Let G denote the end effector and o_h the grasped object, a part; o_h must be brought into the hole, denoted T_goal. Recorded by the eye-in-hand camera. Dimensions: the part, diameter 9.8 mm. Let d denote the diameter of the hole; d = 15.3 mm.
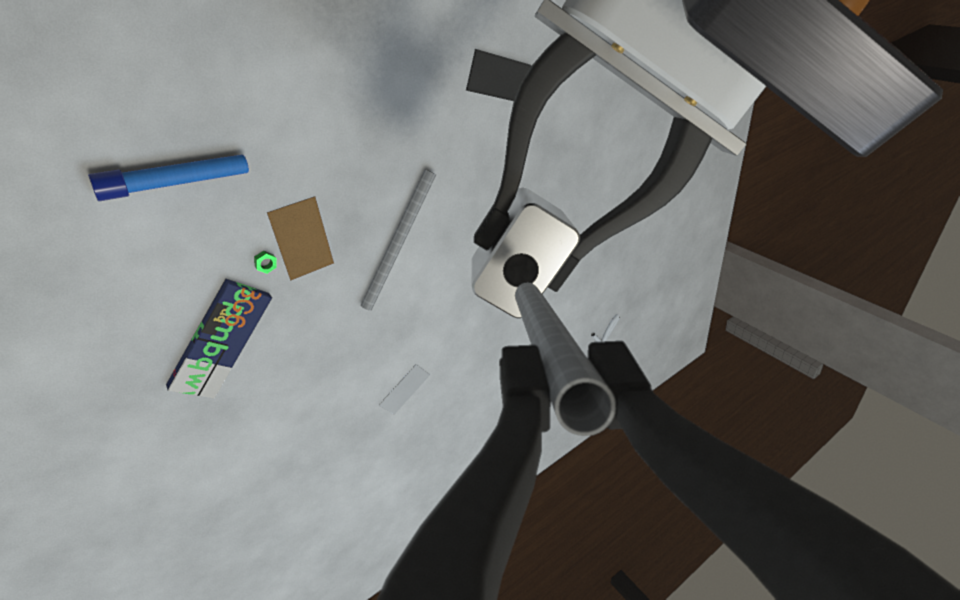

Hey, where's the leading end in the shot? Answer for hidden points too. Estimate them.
x=527, y=295
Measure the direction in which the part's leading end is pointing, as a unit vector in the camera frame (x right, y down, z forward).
[0.01, -0.16, 0.99]
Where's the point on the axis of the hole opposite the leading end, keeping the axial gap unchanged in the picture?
x=526, y=288
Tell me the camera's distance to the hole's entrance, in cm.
22.7 cm
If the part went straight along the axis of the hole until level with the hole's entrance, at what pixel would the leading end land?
x=522, y=276
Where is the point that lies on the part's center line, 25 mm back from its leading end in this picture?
x=533, y=306
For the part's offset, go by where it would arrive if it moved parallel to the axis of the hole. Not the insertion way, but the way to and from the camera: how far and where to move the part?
3 mm closer to the camera
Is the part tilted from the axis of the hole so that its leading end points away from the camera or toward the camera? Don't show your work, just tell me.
Away
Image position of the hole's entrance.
x=520, y=270
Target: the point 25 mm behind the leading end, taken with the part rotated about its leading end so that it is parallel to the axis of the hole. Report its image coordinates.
x=535, y=321
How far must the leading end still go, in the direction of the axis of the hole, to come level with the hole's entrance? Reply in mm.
22 mm
